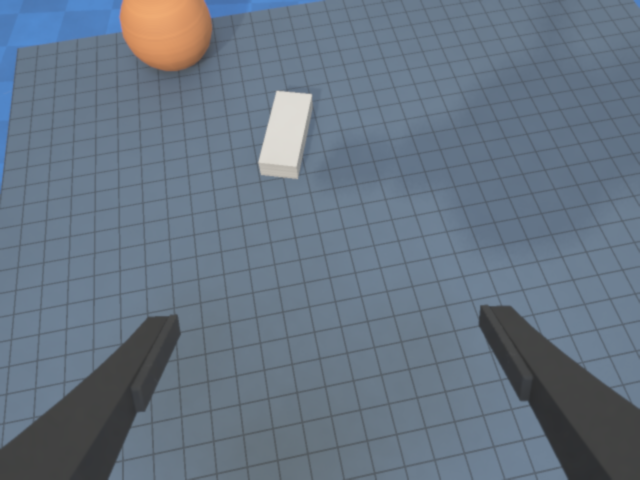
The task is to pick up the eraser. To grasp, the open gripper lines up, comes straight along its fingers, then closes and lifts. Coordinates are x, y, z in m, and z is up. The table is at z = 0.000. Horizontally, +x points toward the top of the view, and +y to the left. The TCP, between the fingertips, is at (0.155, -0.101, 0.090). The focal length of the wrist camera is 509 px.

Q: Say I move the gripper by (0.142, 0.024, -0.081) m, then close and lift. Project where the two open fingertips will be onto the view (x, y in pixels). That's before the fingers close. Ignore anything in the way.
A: (209, 131) and (364, 125)

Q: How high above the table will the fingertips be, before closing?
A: 0.009 m

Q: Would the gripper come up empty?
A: No

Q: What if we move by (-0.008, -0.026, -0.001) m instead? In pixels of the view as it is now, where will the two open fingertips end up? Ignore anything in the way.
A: (265, 348) and (571, 339)

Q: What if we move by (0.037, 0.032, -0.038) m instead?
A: (138, 267) and (360, 260)

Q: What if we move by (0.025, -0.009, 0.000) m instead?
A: (216, 249) and (494, 240)

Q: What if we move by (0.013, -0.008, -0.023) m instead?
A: (225, 308) and (480, 300)

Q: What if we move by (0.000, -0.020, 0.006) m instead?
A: (242, 316) and (553, 307)

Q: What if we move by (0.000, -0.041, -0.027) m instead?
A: (320, 348) and (581, 340)
